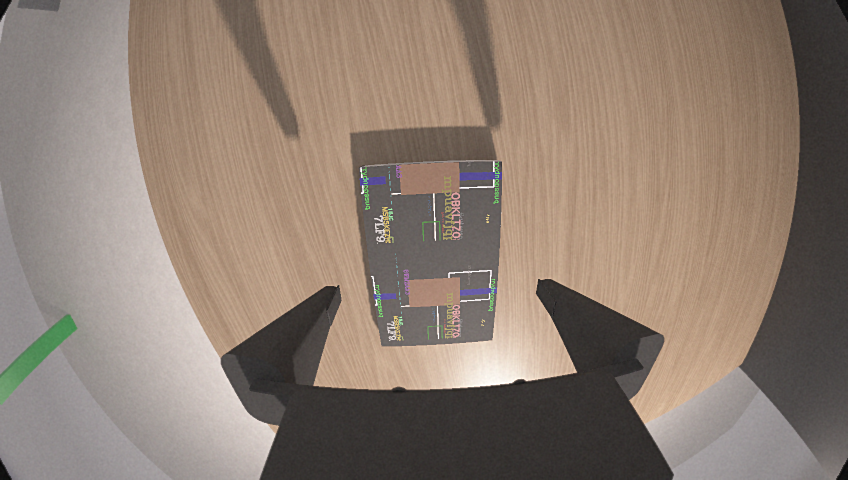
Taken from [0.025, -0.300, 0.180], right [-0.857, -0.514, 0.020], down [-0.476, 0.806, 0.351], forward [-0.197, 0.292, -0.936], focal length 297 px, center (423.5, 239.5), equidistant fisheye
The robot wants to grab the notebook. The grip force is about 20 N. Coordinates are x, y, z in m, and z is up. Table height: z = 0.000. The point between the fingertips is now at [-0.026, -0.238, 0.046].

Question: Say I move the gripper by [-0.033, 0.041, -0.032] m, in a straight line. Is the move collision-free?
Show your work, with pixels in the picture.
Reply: Path of the gripper's tip: [440, 291] to [446, 330]
Height above the table: 0.046 m to 0.014 m
Nothing is in the way.
Answer: Yes

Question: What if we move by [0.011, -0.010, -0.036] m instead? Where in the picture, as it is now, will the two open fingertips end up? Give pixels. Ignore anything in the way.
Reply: [345, 244] and [514, 239]
